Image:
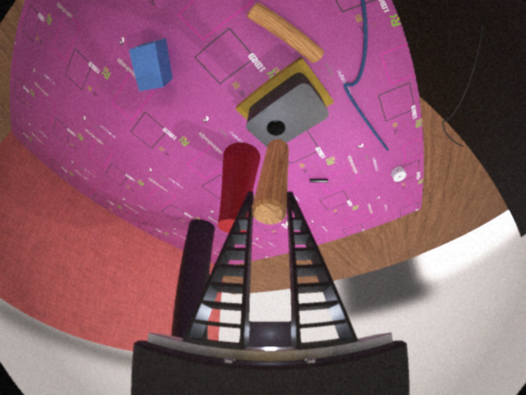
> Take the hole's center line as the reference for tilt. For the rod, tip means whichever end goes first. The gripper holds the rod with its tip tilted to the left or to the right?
The tip is tilted to the right.
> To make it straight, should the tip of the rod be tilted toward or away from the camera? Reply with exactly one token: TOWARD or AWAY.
TOWARD
